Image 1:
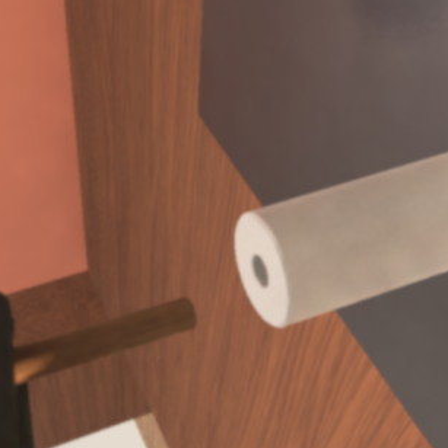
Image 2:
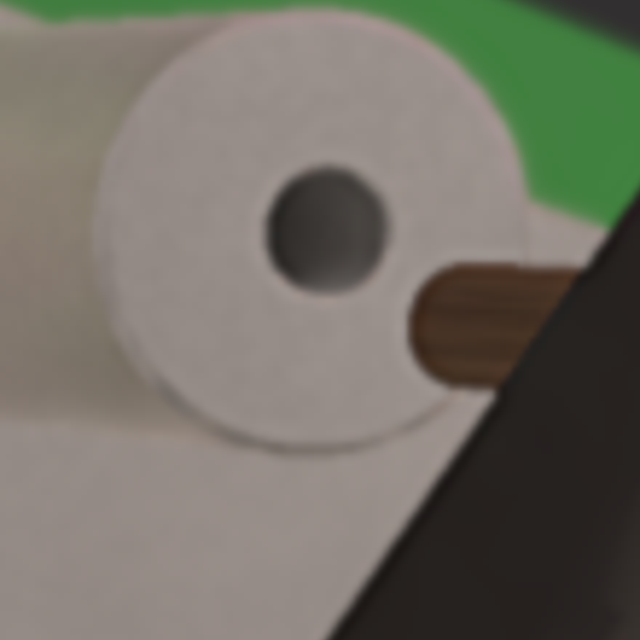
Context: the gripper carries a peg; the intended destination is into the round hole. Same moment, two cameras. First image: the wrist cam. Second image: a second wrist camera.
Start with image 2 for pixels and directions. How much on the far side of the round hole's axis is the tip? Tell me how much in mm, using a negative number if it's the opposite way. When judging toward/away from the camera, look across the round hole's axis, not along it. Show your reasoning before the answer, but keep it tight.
Image 2: tip at [462, 325], round hole at [329, 233]
Image 1: tip at [191, 312], round hole at [260, 271]
Let g be the gap along the axis, d the offset away from image 2's camera, and s the offset downward in image 2
s ≈ 2.9 mm
In image 2 it looks 4.0 mm out along the axis: 0.46 g + 0.89 d - 0.02 s = 4.0
In image 1 it looks 9.5 mm out along the axis: 0.93 g - 0.15 d - 0.34 s = 9.5
Solving: g = 11.1 mm, d = -1.2 mm
So: -1.2
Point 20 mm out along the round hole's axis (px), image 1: [114, 318]
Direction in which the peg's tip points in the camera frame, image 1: [0.92, -0.29, 0.25]
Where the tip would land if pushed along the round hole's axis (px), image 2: [291, 314]
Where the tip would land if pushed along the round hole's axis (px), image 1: [271, 286]
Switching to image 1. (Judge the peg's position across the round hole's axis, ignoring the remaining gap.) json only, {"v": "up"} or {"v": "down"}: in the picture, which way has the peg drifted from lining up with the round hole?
{"v": "down"}
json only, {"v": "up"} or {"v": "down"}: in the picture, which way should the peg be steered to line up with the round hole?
{"v": "up"}
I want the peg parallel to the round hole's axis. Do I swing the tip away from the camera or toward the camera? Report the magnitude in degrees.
Toward, 1°
